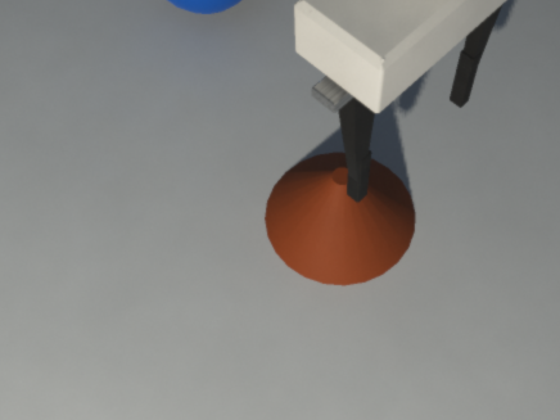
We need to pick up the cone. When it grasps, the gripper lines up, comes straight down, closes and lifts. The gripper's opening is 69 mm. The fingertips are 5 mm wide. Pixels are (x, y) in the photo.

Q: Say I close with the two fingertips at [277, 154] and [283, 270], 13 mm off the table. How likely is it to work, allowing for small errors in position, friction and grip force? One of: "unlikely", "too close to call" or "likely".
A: unlikely
